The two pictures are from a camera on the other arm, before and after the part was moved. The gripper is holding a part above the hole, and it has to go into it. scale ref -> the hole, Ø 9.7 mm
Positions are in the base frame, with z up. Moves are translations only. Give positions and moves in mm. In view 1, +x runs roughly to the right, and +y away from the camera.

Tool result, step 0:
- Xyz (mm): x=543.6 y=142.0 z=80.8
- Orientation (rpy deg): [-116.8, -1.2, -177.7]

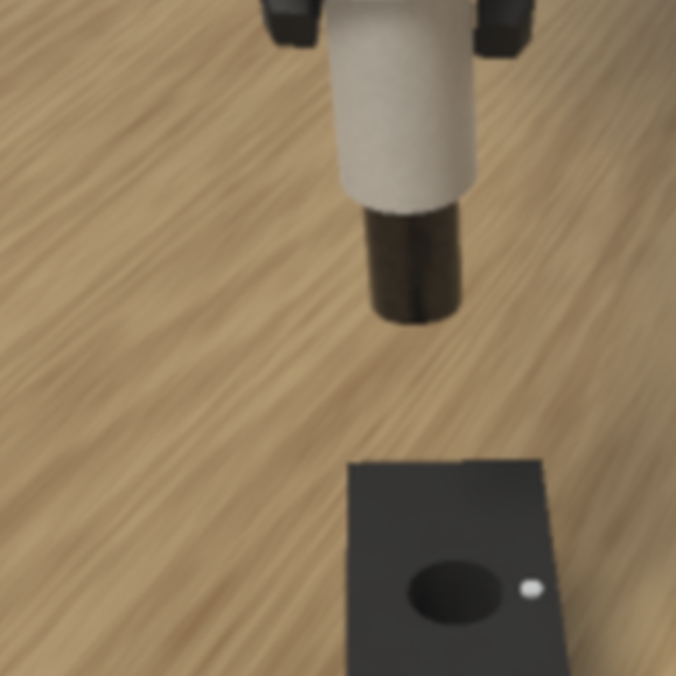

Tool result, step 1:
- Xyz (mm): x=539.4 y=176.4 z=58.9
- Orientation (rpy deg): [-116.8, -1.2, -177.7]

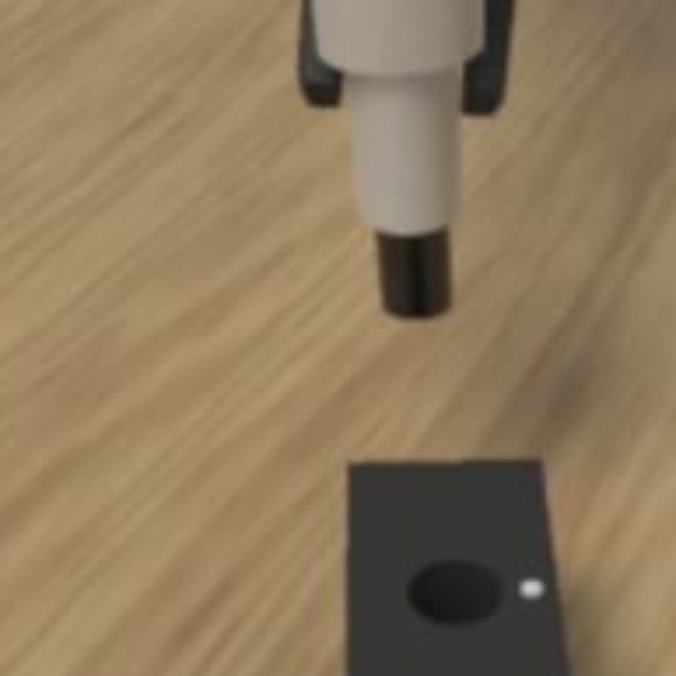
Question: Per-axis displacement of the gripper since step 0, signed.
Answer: x=-4.2 y=34.4 z=-21.9
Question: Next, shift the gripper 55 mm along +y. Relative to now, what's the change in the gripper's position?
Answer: x=0.0 y=55.0 z=0.0
